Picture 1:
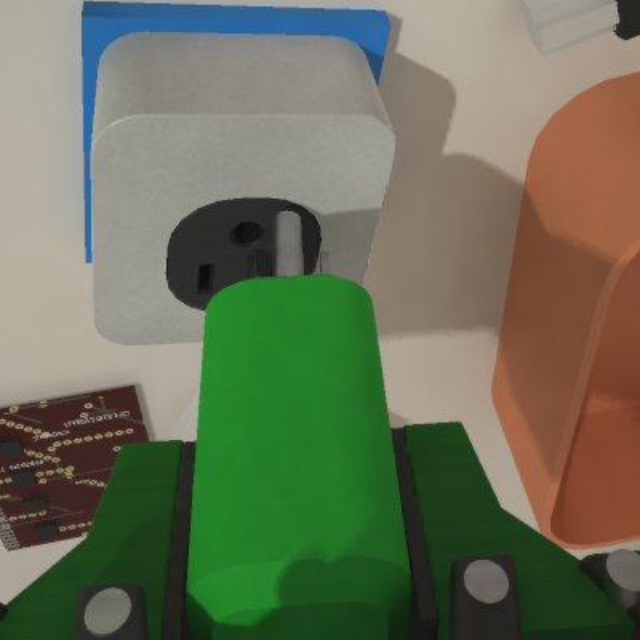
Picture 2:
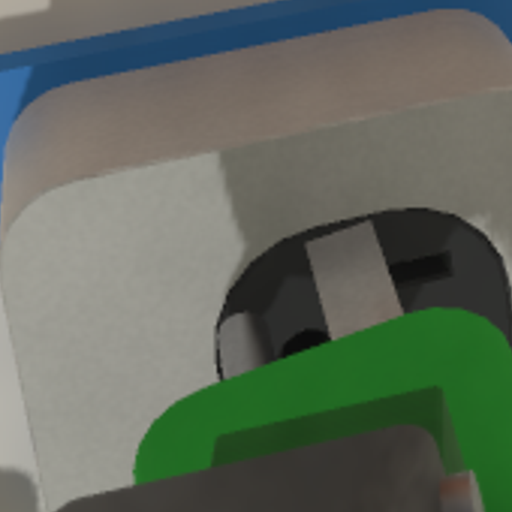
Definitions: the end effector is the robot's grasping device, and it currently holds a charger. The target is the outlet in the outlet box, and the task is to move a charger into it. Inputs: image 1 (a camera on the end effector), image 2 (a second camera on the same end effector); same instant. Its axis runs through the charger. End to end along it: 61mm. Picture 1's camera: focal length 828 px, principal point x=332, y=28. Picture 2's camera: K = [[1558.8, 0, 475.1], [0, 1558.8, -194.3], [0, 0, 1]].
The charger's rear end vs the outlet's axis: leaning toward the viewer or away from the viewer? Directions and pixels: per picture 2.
away
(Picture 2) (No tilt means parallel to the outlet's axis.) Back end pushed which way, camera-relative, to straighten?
Toward the camera.
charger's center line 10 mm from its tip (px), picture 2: x=321, y=378
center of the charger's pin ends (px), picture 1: x=287, y=243
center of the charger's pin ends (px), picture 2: x=303, y=308
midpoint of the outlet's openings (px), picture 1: x=244, y=258
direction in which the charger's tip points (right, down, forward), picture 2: [-0.26, -0.31, 0.91]
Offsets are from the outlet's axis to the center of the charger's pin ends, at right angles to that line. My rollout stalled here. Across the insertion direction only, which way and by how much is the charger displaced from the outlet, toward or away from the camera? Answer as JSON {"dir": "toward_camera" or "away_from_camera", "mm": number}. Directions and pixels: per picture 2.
{"dir": "toward_camera", "mm": 7.5}
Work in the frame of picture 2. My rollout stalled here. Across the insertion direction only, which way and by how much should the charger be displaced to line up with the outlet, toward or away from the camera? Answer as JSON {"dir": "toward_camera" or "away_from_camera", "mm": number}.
{"dir": "away_from_camera", "mm": 7.5}
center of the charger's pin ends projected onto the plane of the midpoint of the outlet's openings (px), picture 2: x=299, y=296
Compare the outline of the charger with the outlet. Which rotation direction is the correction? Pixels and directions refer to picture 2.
Clockwise
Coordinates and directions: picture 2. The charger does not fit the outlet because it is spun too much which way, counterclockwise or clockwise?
counterclockwise
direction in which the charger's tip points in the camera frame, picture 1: [-0.07, -0.54, 0.84]
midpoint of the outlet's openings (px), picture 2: x=369, y=343
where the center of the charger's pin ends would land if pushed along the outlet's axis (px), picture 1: x=285, y=233
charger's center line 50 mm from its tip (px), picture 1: x=298, y=555
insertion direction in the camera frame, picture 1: [-0.18, -0.55, 0.82]
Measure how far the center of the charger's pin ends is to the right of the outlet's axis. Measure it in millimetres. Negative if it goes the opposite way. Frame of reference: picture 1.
7.7
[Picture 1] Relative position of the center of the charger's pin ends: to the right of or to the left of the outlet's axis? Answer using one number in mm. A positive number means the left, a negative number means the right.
-7.7
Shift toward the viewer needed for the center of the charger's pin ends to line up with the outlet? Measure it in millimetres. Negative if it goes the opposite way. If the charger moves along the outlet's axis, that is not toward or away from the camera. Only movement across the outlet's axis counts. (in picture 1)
-4.5
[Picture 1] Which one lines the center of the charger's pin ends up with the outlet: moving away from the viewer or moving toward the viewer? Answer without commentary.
away
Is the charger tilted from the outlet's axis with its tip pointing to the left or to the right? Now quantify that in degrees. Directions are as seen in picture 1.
right, 6 degrees
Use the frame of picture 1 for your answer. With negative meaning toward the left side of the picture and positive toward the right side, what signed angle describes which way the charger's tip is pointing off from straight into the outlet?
+6°
